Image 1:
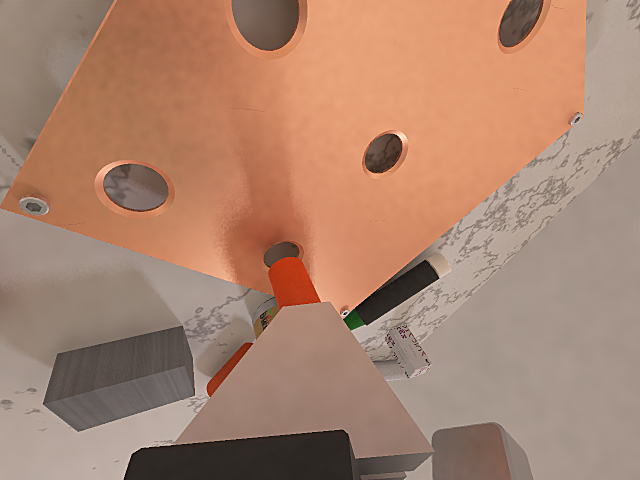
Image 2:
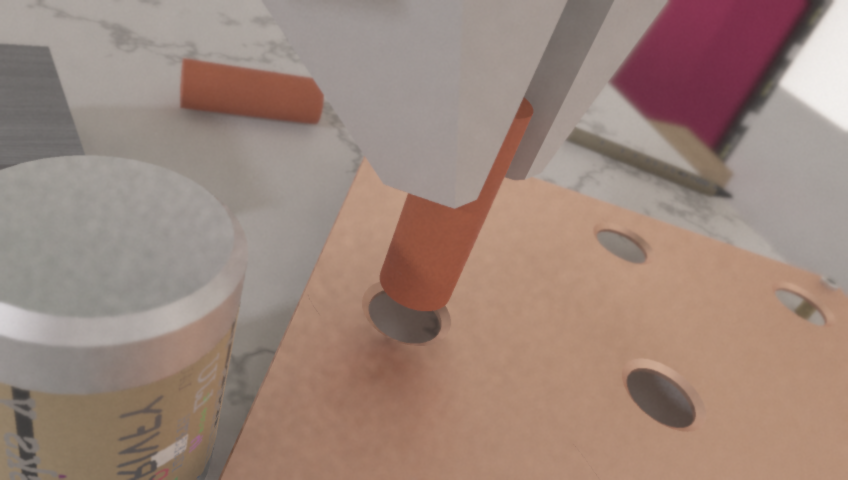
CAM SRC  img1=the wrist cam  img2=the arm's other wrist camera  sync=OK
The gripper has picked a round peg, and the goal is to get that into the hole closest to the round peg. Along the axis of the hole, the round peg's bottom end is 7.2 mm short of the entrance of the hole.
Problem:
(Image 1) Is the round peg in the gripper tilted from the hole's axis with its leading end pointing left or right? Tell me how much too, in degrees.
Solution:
0.1 degrees left
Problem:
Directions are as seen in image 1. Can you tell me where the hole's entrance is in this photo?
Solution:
x=282, y=257
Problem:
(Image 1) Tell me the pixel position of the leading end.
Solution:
x=286, y=270
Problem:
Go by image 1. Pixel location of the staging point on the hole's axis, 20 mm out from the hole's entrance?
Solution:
x=296, y=293
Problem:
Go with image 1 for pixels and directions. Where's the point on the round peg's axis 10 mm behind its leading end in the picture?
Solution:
x=293, y=288
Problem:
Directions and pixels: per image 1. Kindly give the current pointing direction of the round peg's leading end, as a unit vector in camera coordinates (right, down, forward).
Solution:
[-0.36, -0.64, 0.67]
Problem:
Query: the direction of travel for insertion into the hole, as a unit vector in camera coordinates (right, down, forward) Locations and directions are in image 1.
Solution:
[-0.36, -0.64, 0.67]
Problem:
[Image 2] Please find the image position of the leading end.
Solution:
x=415, y=284
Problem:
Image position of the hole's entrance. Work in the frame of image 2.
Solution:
x=407, y=310
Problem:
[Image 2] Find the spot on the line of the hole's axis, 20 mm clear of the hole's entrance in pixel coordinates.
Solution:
x=436, y=237
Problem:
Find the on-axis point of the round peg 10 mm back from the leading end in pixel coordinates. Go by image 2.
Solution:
x=430, y=246
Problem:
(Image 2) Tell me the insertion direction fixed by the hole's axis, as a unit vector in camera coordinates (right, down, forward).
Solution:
[-0.30, 0.77, 0.56]
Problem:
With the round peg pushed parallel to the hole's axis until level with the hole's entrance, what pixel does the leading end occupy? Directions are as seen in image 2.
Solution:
x=405, y=309
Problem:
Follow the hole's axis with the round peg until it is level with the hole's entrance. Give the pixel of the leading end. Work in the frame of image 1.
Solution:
x=281, y=258
